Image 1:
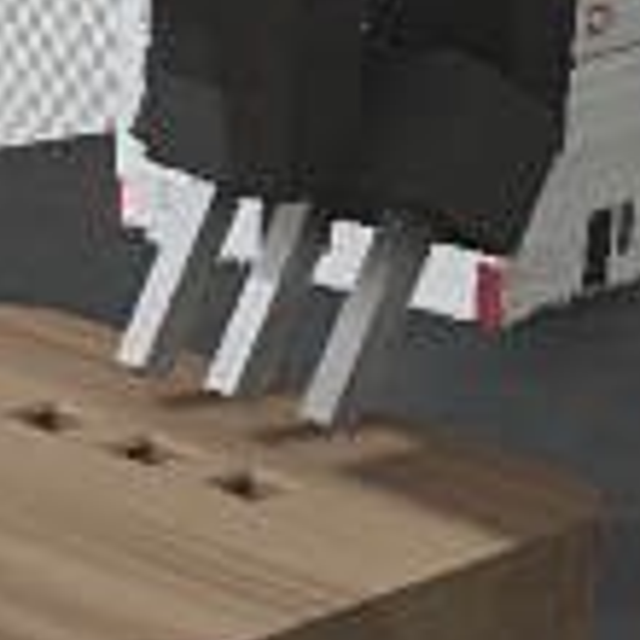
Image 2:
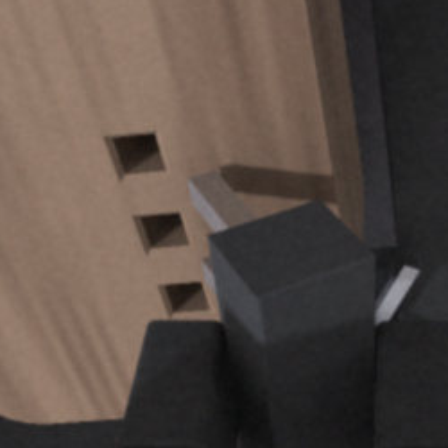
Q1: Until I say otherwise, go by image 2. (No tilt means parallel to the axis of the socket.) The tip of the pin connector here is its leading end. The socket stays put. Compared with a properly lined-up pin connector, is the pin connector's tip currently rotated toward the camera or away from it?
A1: The tip is rotated 13° away from the camera.
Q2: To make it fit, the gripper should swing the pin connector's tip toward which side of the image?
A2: Right
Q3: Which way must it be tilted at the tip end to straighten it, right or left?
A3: right
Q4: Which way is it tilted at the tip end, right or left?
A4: left
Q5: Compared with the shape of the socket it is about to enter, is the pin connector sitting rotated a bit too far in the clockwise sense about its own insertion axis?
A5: Yes
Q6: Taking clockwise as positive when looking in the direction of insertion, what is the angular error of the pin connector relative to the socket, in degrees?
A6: 6°
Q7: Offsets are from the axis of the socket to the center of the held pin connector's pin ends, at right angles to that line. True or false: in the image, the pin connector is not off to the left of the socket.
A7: True
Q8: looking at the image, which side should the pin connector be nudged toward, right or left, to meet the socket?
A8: left
